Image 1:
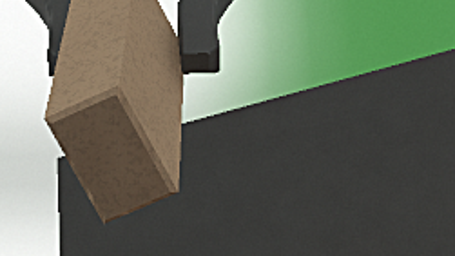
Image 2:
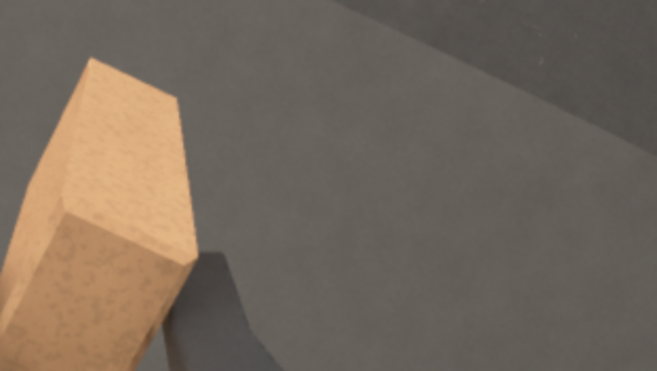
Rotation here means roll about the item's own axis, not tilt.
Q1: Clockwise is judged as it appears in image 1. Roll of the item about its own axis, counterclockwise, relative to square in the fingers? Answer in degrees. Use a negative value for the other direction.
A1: 25

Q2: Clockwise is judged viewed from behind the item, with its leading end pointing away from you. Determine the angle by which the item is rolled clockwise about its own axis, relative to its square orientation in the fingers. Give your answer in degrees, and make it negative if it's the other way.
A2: 25

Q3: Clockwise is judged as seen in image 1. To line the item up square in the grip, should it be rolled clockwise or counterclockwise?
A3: clockwise

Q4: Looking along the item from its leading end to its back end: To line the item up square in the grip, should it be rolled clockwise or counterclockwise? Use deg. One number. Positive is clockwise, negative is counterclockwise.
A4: 25
